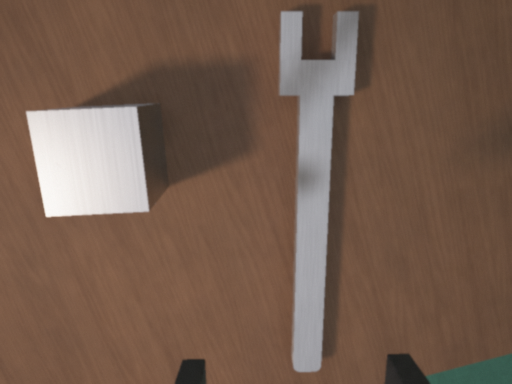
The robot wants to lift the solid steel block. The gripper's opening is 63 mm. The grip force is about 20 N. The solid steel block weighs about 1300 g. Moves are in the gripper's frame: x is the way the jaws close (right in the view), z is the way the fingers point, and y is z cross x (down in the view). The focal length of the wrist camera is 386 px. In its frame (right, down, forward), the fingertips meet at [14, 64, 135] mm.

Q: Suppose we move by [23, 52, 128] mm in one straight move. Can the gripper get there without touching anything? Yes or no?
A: Yes

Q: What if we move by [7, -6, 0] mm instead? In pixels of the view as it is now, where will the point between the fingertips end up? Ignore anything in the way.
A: [315, 360]

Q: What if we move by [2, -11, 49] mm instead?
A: [288, 279]

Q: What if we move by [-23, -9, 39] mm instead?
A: [233, 297]
